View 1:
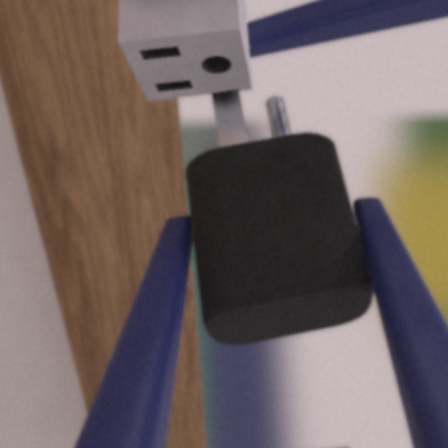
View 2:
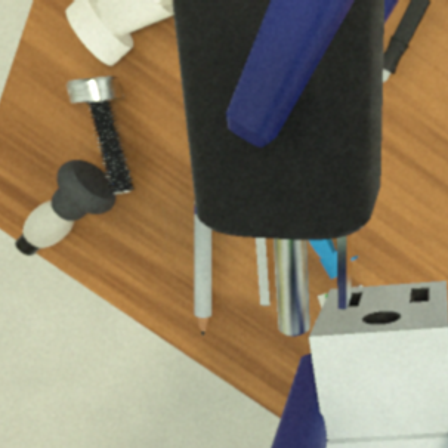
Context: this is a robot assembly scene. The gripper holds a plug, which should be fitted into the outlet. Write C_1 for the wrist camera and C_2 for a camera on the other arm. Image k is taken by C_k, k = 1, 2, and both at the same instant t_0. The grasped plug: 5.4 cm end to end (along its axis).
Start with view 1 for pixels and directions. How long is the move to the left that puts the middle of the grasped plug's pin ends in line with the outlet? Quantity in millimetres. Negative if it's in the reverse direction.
13.2

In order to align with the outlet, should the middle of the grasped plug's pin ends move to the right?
No

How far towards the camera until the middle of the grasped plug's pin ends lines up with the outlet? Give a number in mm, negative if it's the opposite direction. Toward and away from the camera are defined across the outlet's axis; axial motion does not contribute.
10.6

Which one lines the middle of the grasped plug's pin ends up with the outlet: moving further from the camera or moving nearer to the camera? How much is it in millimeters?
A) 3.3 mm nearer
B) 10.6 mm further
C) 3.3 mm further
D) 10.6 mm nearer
D

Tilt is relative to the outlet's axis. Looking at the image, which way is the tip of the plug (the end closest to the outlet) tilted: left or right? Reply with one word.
left

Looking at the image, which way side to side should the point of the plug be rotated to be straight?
Right

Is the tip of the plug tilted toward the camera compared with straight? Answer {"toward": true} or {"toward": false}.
{"toward": false}

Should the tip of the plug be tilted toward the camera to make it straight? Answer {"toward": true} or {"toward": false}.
{"toward": true}

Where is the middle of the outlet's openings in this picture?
(190, 67)

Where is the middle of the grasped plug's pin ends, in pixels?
(250, 105)

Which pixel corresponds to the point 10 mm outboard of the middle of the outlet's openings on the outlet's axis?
(191, 106)

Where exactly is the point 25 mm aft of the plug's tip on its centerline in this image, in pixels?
(267, 193)

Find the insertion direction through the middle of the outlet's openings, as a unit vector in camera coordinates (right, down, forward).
[-0.10, -0.92, 0.38]

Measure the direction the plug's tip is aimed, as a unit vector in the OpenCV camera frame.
[-0.18, -0.85, 0.49]

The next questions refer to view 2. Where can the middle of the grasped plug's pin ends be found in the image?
(301, 314)

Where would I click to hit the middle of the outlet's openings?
(383, 306)

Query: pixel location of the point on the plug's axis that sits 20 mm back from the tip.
(296, 191)

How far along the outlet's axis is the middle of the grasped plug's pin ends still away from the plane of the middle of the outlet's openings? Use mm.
3.7 mm

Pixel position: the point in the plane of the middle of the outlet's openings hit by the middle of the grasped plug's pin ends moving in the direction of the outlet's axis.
(304, 335)

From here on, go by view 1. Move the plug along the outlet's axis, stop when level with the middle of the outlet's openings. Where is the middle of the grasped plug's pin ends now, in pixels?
(249, 91)

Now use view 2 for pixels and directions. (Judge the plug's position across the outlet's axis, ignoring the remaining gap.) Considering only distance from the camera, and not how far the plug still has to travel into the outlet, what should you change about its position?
Move it farther from the camera
